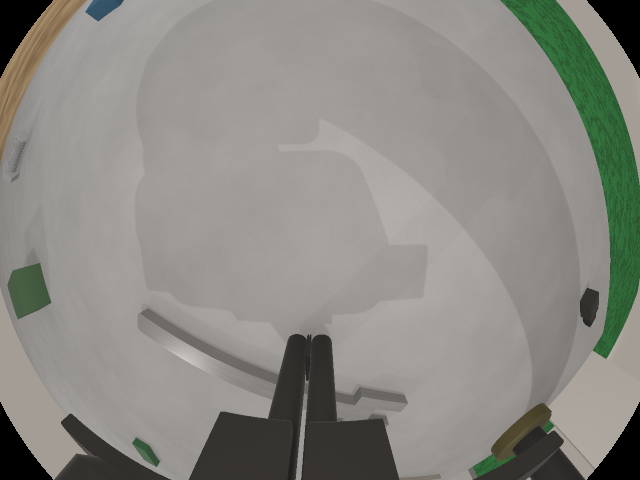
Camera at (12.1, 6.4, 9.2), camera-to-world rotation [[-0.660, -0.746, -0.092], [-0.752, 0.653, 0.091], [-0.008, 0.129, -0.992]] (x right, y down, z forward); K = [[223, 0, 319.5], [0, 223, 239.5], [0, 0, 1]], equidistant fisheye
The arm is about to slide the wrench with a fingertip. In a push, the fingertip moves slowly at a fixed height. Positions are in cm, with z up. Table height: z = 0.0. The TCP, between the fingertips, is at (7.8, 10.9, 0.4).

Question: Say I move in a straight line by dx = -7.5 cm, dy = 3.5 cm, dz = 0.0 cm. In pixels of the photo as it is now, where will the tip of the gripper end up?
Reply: (348, 436)

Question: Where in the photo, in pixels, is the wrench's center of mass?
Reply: (277, 388)

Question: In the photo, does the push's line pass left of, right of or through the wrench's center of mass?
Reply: Right of it

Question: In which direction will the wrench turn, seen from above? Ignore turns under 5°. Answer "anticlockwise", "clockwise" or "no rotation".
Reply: clockwise
